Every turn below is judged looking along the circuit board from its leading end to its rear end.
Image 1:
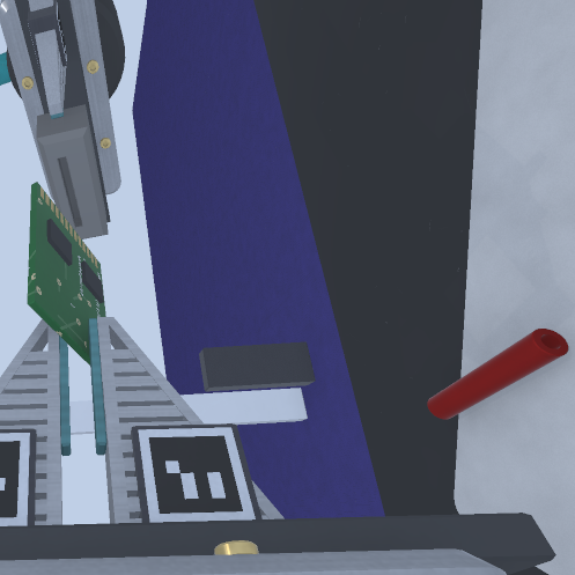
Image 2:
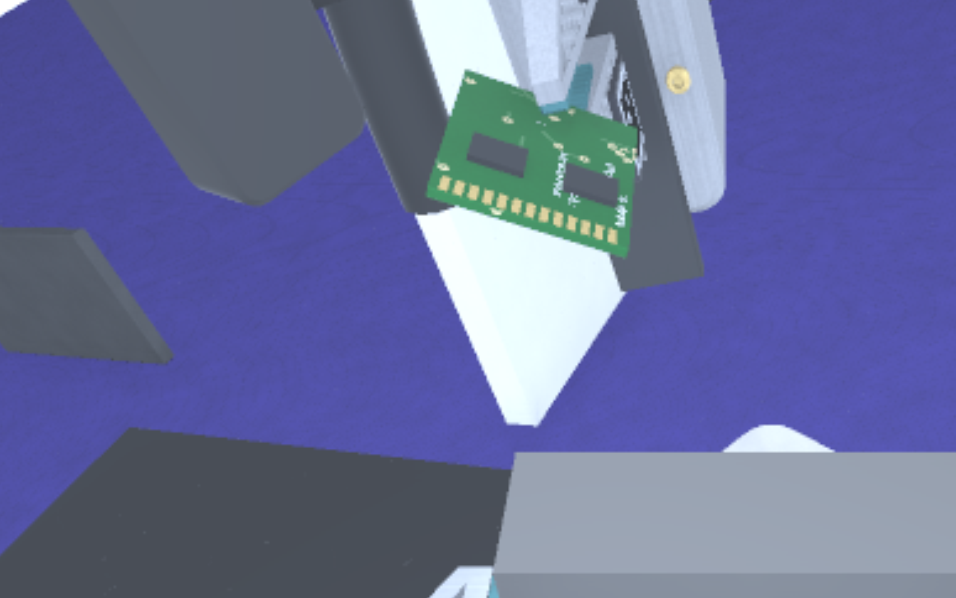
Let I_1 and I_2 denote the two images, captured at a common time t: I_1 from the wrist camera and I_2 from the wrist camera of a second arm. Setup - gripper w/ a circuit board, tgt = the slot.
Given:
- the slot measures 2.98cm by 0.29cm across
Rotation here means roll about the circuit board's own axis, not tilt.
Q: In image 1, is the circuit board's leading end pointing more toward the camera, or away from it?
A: away
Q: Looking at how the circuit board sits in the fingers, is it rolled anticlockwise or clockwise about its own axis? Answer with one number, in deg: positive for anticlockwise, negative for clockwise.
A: -32
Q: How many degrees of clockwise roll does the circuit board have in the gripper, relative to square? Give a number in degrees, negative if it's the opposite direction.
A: +32
